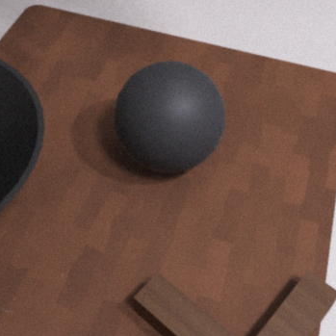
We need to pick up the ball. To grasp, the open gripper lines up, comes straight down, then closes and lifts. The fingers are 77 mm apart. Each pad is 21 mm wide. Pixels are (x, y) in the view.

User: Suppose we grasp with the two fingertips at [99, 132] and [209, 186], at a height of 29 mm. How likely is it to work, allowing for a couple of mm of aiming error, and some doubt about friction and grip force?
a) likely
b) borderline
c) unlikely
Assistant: b
